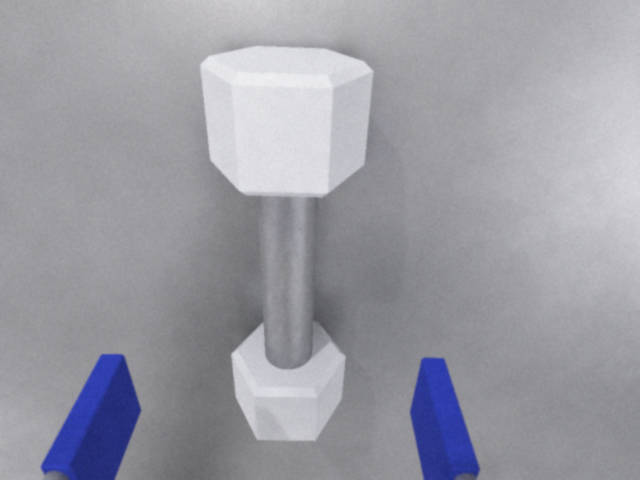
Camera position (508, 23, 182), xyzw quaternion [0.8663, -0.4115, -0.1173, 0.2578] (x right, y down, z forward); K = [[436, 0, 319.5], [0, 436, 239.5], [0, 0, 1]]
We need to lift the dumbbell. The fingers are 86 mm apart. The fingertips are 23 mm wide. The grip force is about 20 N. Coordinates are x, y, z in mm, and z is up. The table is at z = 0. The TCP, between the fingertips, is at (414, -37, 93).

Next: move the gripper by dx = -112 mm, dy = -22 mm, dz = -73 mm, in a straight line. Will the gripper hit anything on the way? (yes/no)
yes

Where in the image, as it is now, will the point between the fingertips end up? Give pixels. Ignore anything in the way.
(201, 396)

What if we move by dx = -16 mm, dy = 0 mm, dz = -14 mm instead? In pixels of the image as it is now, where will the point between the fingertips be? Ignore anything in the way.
(250, 376)

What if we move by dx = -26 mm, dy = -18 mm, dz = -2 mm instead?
(272, 438)
